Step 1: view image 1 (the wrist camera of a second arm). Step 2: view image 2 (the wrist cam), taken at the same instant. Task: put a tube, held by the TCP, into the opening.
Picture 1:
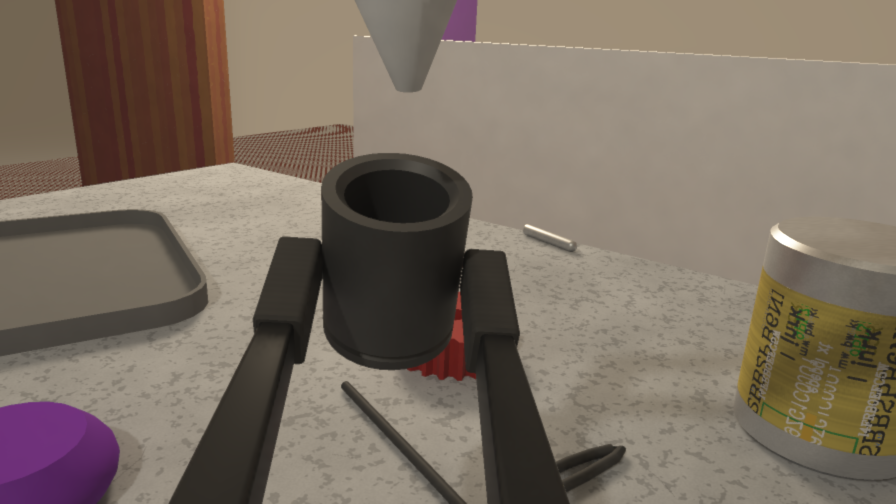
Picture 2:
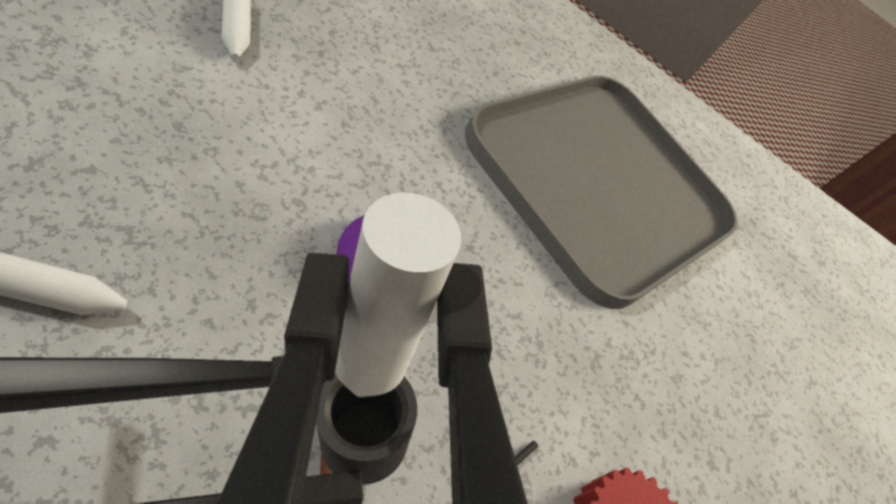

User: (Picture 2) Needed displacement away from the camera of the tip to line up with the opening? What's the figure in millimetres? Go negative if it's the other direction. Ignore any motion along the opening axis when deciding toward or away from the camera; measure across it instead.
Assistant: 0.8

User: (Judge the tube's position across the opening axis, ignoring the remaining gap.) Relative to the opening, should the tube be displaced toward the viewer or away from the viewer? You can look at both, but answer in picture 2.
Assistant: Away from the viewer

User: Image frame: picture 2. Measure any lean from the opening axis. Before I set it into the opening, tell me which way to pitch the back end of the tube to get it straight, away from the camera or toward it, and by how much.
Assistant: Toward the camera by 7°

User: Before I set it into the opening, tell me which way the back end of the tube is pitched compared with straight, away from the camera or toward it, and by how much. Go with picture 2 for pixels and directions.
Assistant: Away from the camera by 7°

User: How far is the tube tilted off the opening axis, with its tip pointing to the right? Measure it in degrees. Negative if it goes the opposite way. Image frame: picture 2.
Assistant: -7
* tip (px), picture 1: (408, 89)
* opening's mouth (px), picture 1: (397, 188)
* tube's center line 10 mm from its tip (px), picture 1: (406, 17)
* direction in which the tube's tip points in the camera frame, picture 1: [0.00, 0.88, 0.48]
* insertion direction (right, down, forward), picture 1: [-0.10, 0.80, 0.59]
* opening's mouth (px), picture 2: (366, 408)
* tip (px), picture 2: (360, 388)
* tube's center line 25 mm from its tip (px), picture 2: (378, 333)
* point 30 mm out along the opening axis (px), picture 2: (370, 367)
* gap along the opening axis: 18.2 mm
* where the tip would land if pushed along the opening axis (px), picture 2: (359, 411)
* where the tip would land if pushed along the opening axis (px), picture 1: (401, 194)

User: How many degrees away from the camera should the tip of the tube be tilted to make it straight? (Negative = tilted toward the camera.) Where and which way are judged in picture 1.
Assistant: 8°

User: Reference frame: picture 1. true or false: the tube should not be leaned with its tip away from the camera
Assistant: false
